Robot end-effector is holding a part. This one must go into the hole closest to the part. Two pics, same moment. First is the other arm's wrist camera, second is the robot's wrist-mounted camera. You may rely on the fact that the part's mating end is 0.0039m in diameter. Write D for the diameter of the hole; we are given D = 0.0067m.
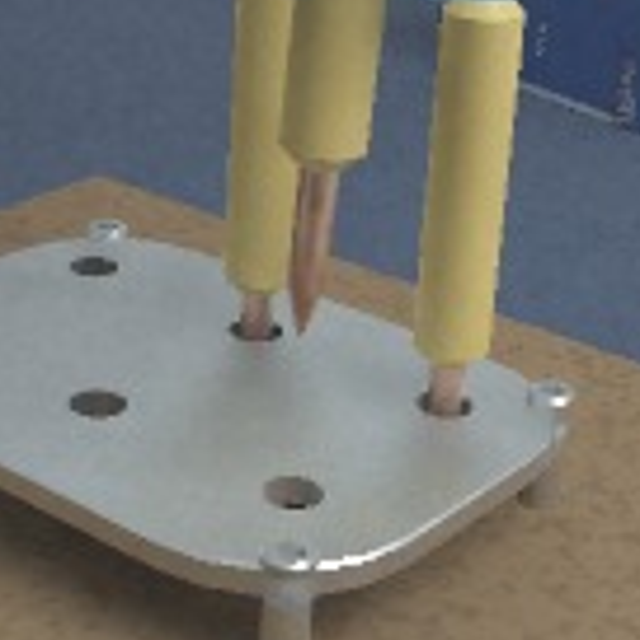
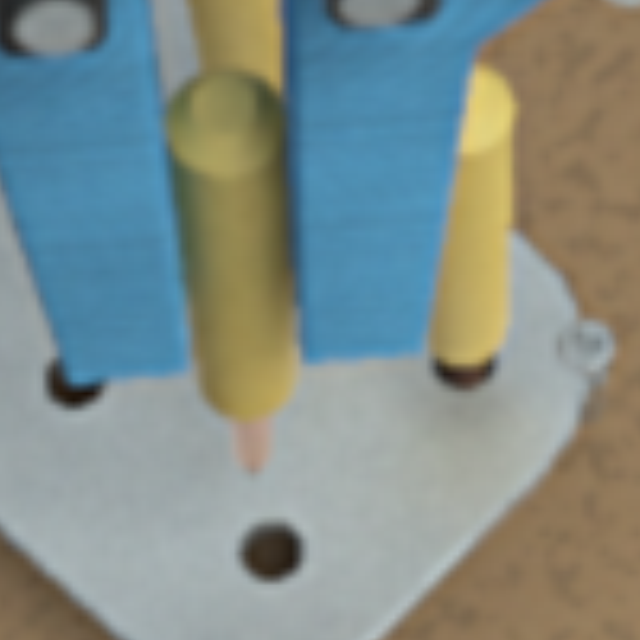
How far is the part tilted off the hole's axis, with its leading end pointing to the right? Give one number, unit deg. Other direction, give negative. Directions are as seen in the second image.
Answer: -3

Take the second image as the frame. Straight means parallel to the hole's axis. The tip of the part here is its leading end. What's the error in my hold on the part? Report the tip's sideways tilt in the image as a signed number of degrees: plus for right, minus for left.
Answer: -3°

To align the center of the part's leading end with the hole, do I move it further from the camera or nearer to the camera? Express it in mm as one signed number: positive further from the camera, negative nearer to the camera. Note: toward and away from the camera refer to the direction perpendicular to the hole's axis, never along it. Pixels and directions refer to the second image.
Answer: -1

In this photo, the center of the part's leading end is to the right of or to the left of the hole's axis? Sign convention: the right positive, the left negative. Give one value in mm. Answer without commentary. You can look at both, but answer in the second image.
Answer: 0

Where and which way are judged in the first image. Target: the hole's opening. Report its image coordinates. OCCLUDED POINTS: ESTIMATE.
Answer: (292,492)

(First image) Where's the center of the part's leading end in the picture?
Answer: (299,336)

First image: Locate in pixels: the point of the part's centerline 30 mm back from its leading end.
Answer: (333,50)

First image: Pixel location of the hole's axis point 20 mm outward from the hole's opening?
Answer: (303,318)

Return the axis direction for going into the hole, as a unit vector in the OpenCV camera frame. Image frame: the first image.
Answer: [-0.04, 0.93, 0.36]

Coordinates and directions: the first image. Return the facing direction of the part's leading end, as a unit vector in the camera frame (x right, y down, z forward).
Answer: [-0.09, 0.93, 0.35]

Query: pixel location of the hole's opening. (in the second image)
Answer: (271,551)

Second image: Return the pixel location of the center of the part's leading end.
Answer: (254,473)

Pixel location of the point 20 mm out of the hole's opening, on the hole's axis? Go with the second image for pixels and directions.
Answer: (254,470)

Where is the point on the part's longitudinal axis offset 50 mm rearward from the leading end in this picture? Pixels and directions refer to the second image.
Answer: (231,194)

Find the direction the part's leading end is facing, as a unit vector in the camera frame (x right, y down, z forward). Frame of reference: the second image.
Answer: [0.03, 0.29, 0.96]

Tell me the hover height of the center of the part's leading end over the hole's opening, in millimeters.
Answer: 18 mm

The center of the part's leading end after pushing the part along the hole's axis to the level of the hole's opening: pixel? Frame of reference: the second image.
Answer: (269,545)

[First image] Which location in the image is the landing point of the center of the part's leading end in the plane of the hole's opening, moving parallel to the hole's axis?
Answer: (289,489)

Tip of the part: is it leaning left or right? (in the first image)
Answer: Left.

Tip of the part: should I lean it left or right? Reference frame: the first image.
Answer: Right.
